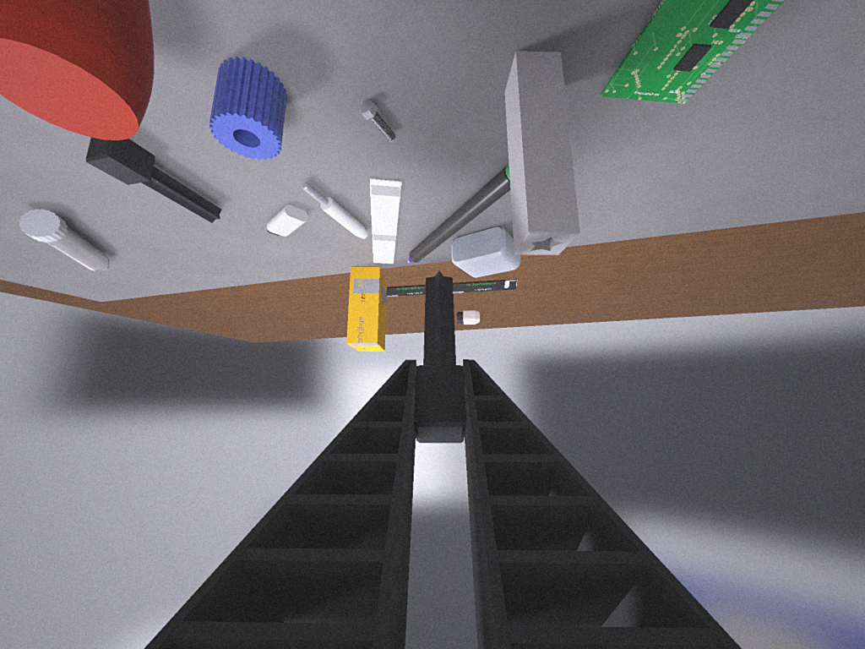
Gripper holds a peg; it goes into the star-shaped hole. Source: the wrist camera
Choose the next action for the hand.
Swing the peg's rear end 4 degrees left and 26 degrees to the far side, pivoting on its tip. Roll it 3 degrees clockwise, as seen from its rear end. Move the peg 36.4 mm right and 17.4 mm to the near side. Then guide it straight in.

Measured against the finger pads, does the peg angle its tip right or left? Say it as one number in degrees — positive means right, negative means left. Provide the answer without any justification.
0
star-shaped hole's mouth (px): (545, 245)
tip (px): (439, 280)
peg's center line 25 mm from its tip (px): (439, 332)
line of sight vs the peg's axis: 44 degrees
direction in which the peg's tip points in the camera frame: [0.01, -0.77, 0.63]
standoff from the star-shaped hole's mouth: 3.3 mm
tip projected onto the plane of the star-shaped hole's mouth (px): (439, 272)
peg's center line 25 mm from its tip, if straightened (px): (439, 345)
